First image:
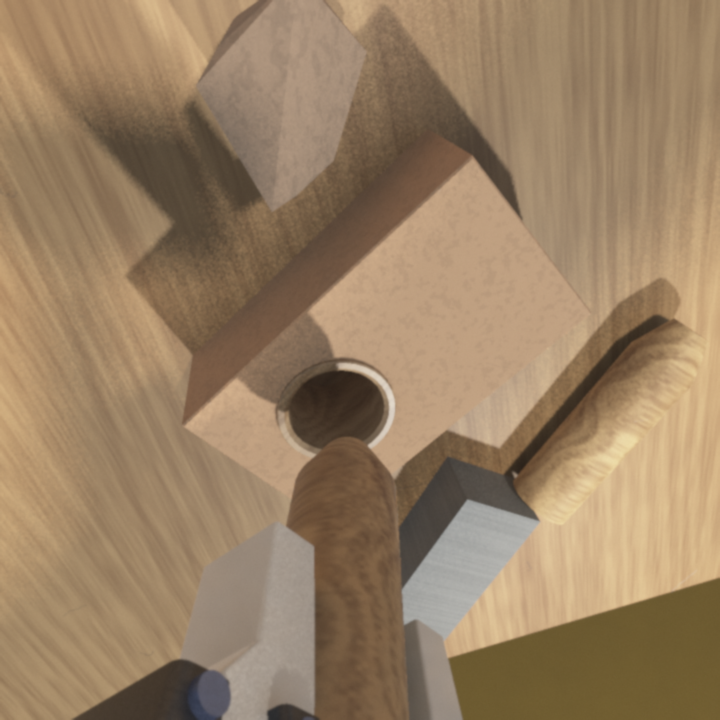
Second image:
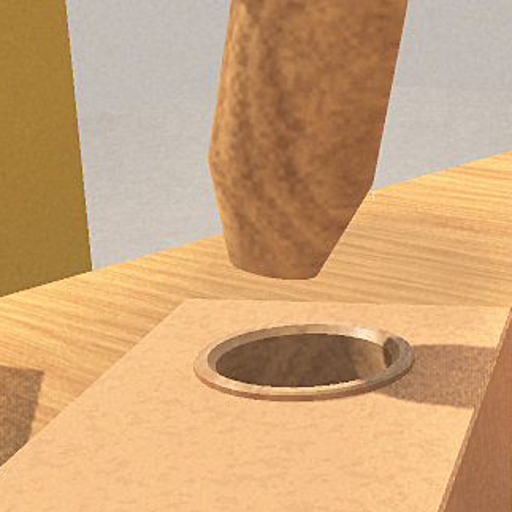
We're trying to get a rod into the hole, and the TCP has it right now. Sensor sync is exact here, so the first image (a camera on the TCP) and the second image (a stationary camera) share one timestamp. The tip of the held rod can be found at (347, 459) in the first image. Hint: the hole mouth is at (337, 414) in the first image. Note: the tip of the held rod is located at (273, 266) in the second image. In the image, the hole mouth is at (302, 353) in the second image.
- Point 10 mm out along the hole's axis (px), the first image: (342, 435)
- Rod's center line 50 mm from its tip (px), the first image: (336, 608)
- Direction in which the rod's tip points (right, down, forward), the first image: [0.02, -0.41, 0.91]
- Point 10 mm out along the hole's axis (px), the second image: (300, 290)
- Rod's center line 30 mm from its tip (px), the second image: (307, 67)
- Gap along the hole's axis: 13 mm
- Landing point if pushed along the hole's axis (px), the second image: (277, 345)
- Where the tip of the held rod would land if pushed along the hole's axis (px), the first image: (341, 430)

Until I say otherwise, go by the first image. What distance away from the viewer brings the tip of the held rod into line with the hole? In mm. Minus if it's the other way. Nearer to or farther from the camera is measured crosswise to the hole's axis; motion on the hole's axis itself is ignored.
-6

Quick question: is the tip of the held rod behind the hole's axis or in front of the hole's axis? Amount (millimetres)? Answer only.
Behind, 6 mm

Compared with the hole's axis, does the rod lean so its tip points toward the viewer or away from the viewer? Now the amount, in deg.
Away, 8°

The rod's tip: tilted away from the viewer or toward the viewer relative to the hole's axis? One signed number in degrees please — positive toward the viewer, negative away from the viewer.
-8
